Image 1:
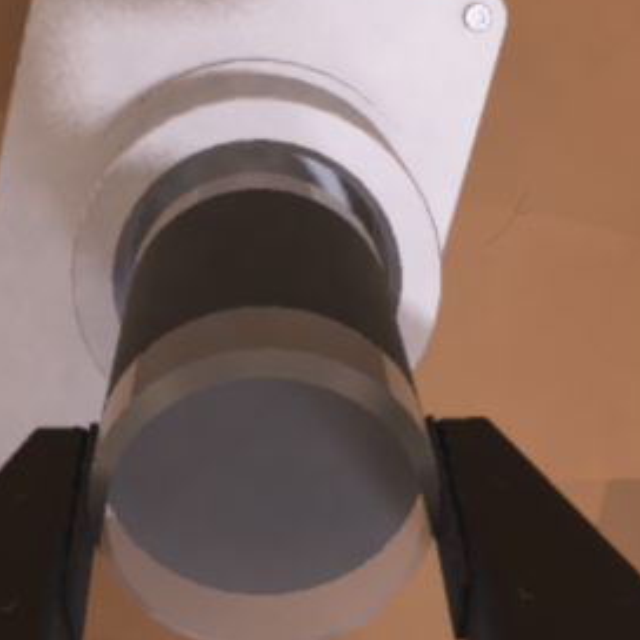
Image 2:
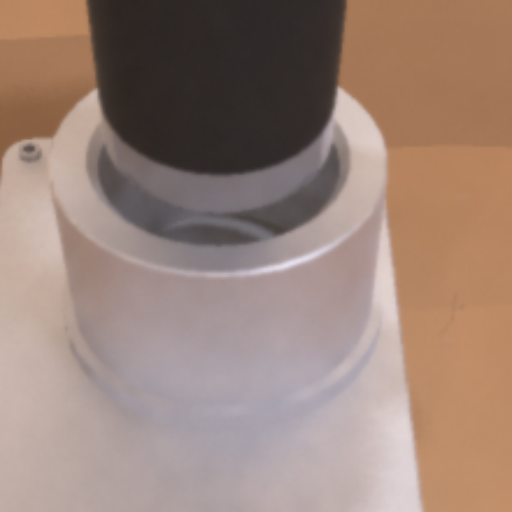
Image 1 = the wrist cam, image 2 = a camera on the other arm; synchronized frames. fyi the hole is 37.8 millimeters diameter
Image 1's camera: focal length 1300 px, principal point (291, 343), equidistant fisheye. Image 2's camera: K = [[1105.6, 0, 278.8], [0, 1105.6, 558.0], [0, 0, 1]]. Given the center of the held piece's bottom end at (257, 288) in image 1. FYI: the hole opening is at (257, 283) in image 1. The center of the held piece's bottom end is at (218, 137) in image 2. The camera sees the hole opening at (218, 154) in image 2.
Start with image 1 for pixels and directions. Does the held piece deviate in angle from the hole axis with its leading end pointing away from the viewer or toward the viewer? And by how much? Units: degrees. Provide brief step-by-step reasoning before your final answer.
If it were straight, the held piece would be seen about 16° from end-on
It's seen about 22° from end-on
Its rear end leans 22 - 16 = 6° away from the viewer, so its leading end points toward the viewer
Answer: Toward, 6 degrees
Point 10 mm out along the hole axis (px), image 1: (258, 303)
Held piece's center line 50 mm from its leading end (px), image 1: (263, 466)
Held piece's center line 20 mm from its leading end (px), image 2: (217, 21)
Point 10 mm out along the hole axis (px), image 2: (216, 97)
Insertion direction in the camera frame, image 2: [-0.02, 0.54, 0.84]
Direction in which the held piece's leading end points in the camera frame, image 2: [-0.04, 0.45, 0.89]
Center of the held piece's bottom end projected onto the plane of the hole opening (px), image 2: (218, 154)
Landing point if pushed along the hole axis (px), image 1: (257, 282)
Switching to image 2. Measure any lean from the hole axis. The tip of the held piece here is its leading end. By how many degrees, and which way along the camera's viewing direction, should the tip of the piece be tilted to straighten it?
6° toward the camera
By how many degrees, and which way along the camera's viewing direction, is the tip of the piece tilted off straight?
6° away from the camera
